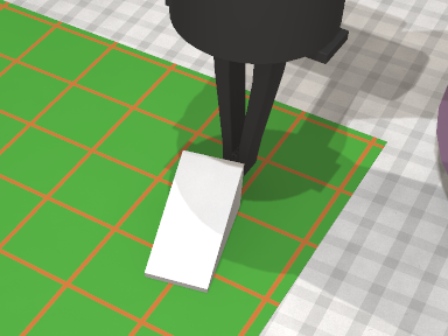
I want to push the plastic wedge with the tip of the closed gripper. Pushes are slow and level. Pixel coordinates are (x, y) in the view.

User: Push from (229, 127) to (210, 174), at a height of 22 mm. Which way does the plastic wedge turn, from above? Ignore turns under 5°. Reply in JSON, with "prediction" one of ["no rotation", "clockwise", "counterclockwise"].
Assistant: {"prediction": "no rotation"}
